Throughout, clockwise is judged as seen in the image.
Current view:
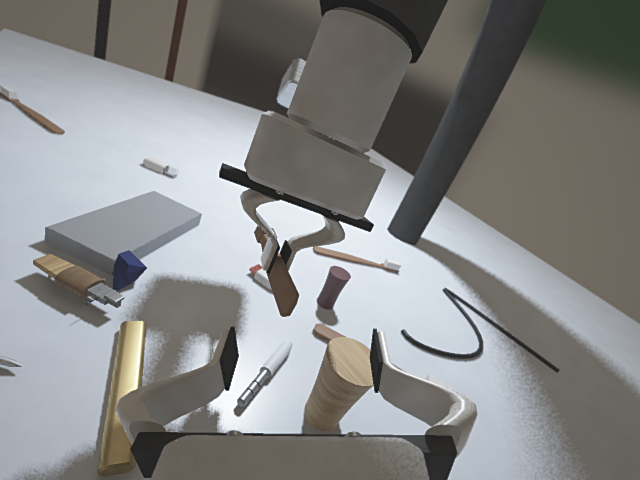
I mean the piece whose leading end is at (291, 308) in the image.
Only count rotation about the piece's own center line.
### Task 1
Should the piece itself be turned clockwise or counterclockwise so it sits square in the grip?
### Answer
counterclockwise

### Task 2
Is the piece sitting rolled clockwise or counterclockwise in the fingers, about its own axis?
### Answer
clockwise
